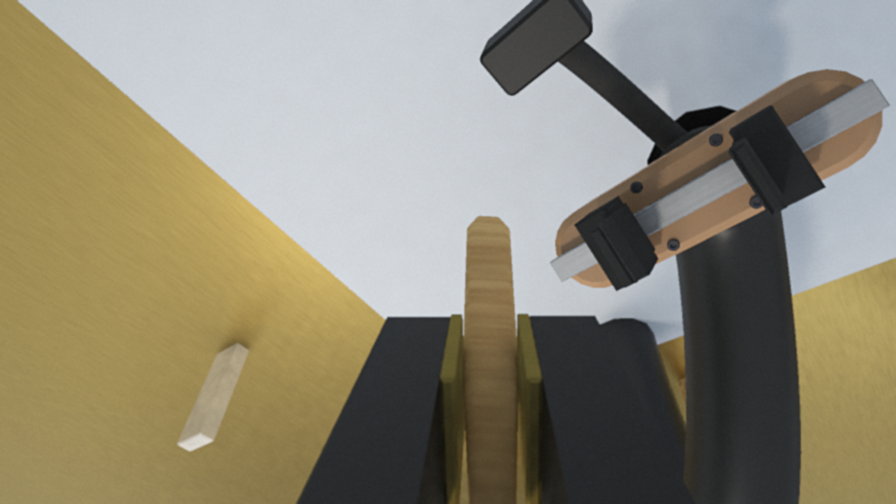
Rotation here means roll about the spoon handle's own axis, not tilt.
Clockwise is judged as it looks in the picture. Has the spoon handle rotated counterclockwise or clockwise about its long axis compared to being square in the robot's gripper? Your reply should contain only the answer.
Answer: Clockwise
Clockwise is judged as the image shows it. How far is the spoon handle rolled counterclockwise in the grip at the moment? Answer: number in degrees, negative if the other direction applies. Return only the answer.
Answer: -5
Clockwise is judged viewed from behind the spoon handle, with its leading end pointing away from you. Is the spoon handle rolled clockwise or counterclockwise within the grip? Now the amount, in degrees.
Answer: 5° clockwise
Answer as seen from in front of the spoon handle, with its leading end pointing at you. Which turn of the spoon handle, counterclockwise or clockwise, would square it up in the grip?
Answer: Clockwise
